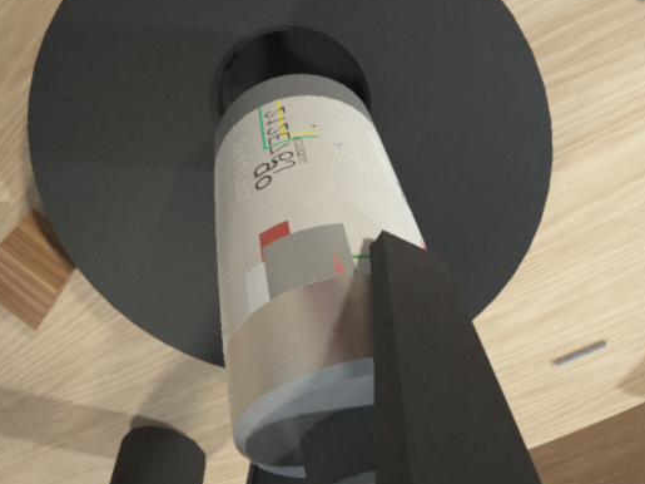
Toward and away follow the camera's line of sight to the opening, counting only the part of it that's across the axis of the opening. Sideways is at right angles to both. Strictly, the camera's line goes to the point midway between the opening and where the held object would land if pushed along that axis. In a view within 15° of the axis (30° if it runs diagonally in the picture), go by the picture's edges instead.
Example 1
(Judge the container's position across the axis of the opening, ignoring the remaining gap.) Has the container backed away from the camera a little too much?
Yes

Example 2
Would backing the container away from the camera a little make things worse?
Yes

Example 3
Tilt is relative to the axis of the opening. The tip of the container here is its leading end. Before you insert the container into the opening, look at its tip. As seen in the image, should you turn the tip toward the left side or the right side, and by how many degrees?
The right side, 19 degrees

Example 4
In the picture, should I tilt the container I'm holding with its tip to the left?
No

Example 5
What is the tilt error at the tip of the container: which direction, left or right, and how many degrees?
Left, 19°

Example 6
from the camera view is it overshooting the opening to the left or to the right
to the right

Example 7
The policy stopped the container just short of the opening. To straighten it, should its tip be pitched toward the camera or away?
Its tip should be pitched away from the camera.

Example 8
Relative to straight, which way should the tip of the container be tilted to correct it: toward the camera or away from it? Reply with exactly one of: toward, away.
away

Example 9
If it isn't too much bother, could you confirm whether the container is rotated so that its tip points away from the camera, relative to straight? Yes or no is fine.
No
